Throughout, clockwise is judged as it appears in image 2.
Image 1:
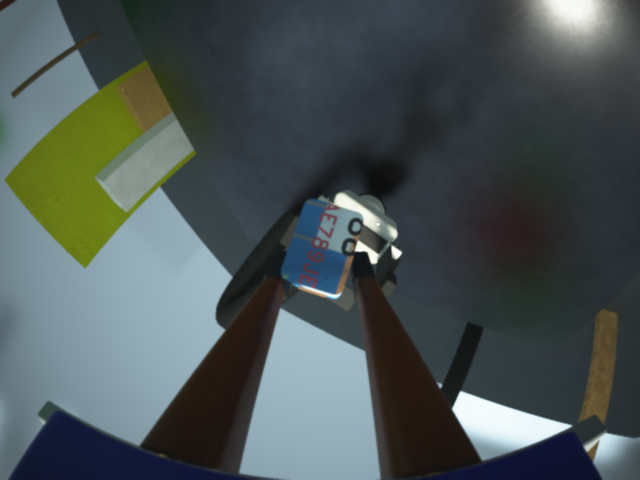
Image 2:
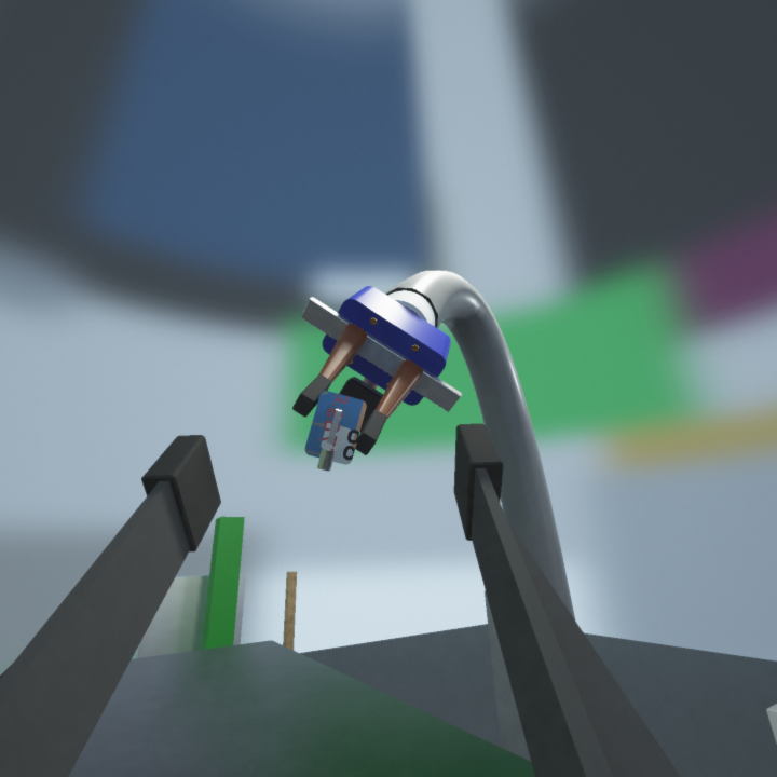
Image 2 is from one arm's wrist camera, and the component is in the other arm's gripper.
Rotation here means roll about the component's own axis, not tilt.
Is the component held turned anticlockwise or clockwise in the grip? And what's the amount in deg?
17° anticlockwise
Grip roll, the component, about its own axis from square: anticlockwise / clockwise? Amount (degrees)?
17° anticlockwise
